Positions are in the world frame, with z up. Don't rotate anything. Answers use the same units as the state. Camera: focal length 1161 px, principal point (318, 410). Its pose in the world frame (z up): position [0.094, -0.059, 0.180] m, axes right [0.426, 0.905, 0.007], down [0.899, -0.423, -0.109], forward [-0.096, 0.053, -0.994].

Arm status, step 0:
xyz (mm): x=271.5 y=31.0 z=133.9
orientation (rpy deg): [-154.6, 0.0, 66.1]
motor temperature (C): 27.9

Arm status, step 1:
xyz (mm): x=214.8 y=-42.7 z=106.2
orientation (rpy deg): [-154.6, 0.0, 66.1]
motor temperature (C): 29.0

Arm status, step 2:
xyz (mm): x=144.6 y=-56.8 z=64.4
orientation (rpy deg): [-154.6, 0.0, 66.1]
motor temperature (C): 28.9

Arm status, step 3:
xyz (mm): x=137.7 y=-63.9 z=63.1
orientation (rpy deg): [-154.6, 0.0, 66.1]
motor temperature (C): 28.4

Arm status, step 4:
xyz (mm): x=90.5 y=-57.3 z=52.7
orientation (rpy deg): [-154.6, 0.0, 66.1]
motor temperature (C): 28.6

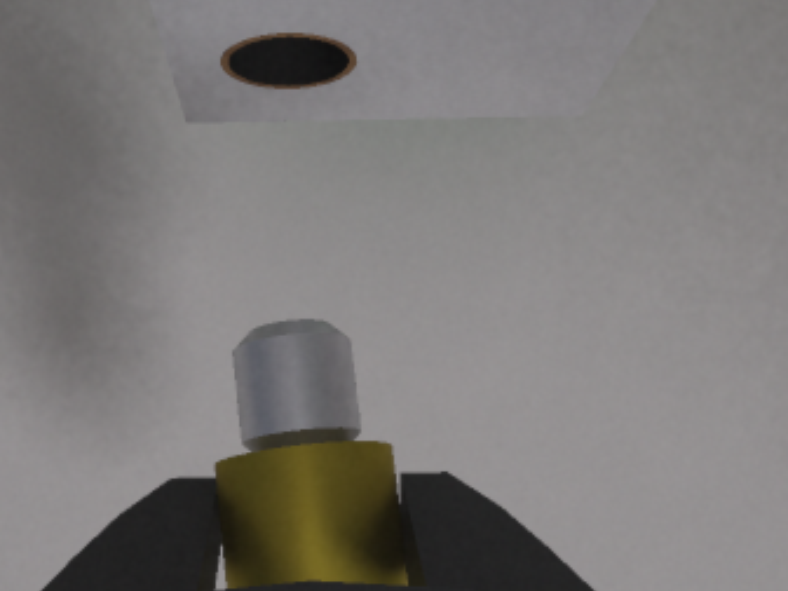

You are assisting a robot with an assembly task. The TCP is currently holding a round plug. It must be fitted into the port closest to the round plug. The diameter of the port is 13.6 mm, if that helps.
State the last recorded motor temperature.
28.6 C
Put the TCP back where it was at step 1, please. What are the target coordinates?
x=214.8 y=-42.7 z=106.2
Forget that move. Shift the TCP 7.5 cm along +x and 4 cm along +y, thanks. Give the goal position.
x=165.5 y=-17.3 z=52.7
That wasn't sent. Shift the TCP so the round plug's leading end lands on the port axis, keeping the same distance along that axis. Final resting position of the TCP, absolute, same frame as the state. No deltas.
x=90.7 y=-56.9 z=53.3
